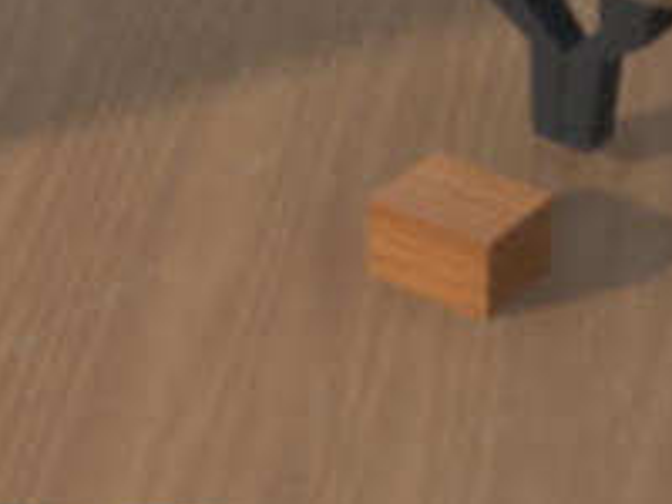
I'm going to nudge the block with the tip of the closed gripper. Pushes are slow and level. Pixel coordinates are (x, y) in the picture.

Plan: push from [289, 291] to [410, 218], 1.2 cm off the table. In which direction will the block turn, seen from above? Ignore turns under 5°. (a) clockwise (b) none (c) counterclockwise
a
